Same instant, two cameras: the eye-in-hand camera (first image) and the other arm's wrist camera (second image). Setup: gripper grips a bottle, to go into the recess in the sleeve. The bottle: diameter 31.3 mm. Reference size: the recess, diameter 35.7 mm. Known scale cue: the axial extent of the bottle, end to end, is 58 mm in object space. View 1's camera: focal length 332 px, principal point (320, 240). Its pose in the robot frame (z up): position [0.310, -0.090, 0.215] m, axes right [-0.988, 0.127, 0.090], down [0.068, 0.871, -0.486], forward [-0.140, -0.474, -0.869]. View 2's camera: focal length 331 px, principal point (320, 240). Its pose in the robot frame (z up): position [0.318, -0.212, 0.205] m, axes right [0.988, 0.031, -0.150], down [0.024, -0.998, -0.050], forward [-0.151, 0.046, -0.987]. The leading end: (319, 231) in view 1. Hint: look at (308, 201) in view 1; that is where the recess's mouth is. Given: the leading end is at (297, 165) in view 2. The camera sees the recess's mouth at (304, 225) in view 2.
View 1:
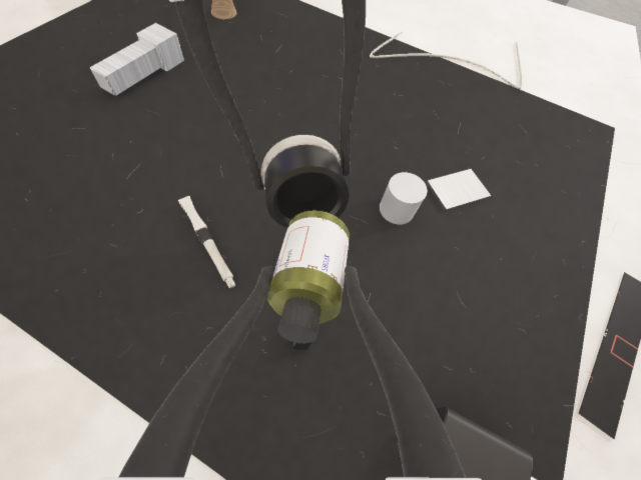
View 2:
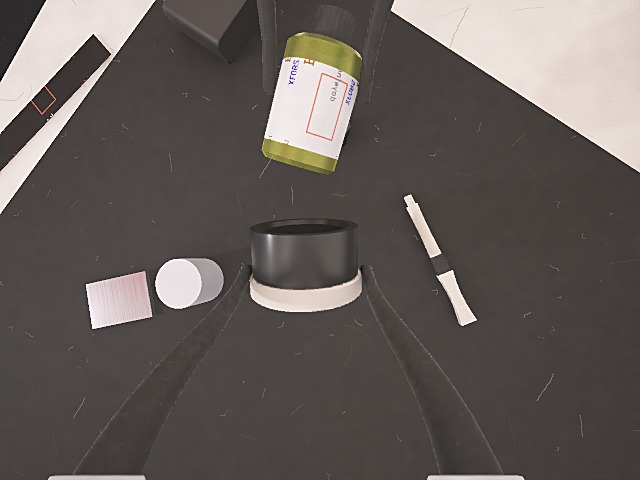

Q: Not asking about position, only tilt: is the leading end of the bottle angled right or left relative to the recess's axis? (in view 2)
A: left
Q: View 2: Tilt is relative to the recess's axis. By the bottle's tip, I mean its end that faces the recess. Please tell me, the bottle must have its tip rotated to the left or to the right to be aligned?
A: To the right.
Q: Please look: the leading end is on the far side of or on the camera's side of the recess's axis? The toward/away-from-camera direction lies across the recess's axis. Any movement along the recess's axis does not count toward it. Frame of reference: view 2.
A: camera's side
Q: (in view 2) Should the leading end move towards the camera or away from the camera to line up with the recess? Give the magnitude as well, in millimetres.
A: away, 1.2 mm
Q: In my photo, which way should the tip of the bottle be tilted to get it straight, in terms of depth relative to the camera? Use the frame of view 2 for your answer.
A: Toward the camera
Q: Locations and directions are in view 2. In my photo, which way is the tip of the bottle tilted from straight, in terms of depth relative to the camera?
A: Away from the camera
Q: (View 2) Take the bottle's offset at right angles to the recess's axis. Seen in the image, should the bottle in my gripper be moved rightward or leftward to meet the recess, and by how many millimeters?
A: Rightward, 2.2 mm
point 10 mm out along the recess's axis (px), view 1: (310, 213)
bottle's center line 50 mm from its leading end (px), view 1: (301, 316)
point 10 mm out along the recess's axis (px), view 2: (303, 202)
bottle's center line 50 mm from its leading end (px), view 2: (331, 37)
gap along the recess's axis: 25.9 mm
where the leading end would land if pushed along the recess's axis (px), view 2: (299, 226)
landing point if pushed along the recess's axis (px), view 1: (311, 199)
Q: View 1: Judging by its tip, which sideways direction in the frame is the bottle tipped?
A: Right
